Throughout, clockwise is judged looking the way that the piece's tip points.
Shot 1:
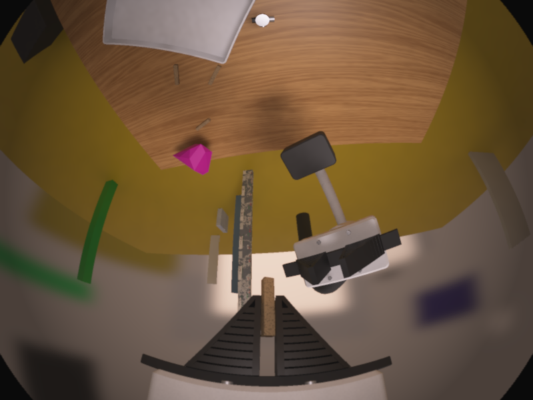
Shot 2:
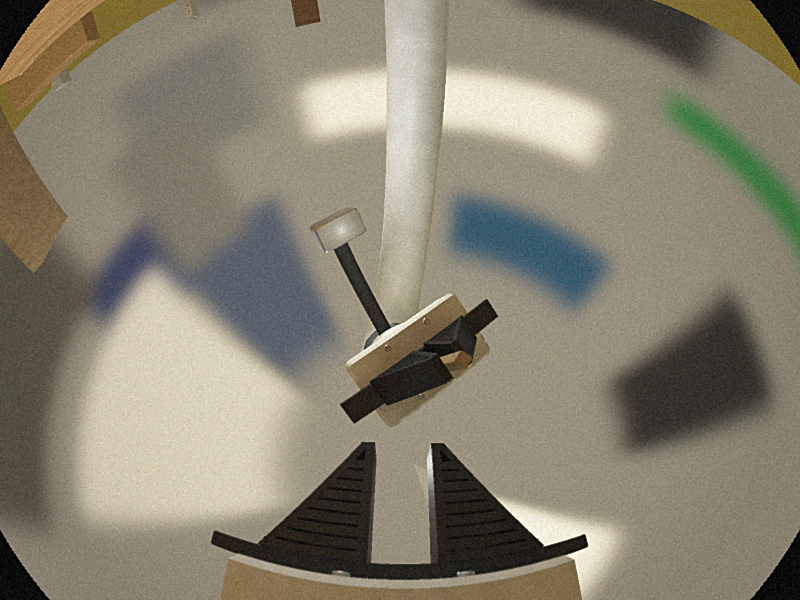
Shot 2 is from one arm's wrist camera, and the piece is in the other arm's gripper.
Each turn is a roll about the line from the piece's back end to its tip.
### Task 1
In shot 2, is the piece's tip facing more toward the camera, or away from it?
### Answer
toward
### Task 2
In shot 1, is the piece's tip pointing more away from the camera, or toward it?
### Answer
away
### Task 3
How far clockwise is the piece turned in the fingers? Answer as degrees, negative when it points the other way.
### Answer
+19
